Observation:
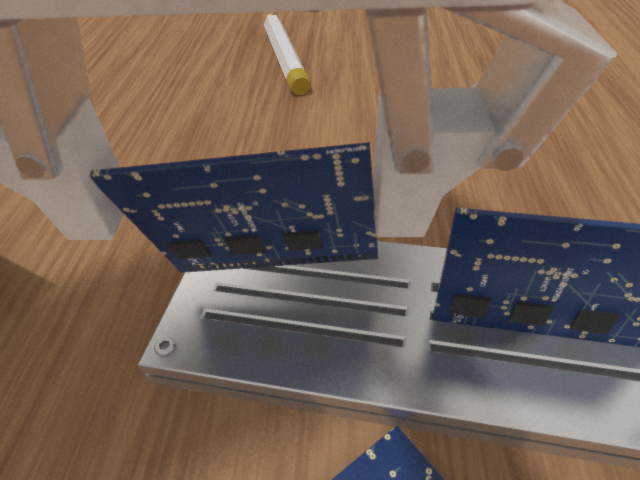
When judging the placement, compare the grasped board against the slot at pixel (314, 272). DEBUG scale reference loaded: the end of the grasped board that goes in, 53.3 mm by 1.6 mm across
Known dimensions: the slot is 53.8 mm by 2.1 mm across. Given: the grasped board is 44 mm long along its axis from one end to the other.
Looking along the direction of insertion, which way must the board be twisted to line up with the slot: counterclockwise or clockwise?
clockwise
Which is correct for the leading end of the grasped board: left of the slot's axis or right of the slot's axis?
Left
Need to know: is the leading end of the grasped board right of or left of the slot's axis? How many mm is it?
10 mm left
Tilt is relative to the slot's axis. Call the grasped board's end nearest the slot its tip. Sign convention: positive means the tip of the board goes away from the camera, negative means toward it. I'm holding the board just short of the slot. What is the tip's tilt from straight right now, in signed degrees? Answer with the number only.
13
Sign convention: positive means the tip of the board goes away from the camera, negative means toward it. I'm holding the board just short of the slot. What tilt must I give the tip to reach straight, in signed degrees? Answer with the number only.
-13
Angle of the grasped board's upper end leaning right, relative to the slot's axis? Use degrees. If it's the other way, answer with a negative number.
-7
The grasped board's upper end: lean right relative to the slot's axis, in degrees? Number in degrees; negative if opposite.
-7
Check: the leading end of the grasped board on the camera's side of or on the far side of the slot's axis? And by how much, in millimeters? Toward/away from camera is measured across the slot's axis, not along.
4 mm to the camera's side
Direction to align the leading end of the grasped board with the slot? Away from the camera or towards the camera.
Away
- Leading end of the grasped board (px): [277, 263]
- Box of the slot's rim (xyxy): [226, 259, 407, 286]
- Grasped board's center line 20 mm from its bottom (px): [257, 225]
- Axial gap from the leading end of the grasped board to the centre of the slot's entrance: 11 mm
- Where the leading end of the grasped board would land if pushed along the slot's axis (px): [282, 288]
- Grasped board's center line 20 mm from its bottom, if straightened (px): [266, 208]
